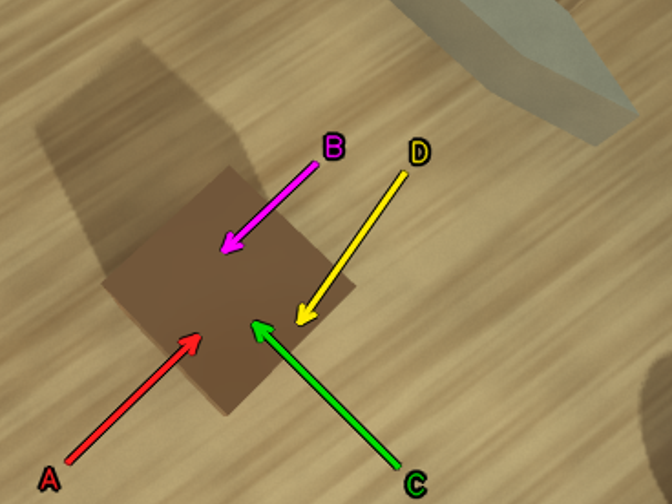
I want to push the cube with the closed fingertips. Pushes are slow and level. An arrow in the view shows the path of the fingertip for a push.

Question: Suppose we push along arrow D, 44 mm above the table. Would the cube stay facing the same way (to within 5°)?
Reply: No.
